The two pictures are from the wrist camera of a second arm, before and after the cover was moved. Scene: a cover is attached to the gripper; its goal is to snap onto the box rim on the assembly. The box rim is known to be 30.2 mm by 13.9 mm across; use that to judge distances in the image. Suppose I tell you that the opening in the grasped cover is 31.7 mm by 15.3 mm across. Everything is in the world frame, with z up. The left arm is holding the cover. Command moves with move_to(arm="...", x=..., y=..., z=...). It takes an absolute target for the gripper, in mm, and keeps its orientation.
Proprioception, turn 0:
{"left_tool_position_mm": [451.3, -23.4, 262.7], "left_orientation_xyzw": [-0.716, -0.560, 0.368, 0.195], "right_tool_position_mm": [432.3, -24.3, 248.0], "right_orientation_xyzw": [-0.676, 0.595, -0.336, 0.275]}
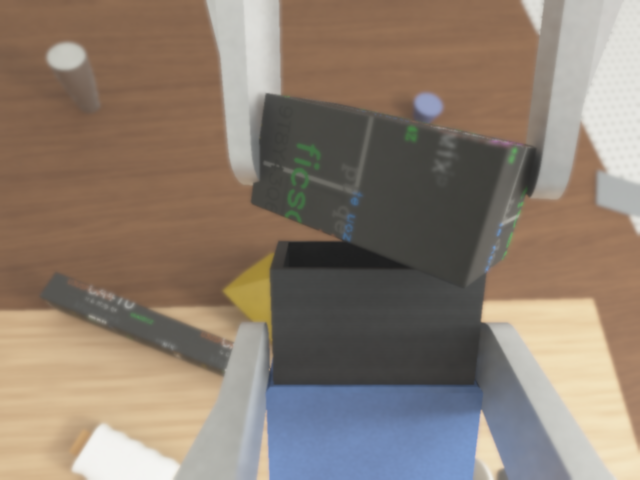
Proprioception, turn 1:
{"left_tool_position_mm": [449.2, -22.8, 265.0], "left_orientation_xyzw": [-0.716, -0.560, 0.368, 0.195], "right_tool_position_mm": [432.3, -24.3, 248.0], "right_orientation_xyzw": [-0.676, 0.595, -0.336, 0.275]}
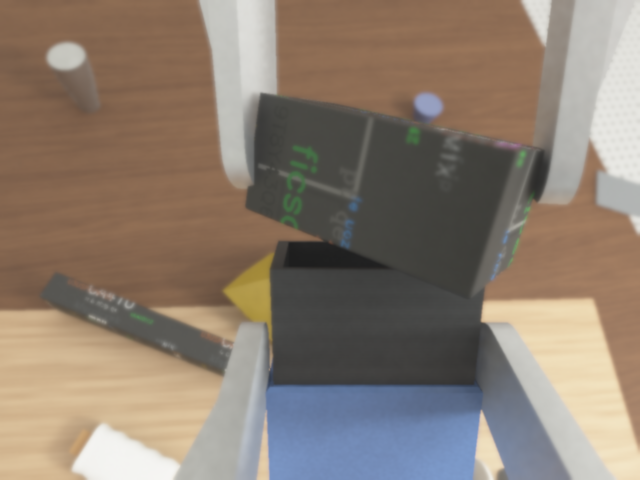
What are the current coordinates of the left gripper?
[449.2, -22.8, 265.0]

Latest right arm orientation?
[-0.676, 0.595, -0.336, 0.275]
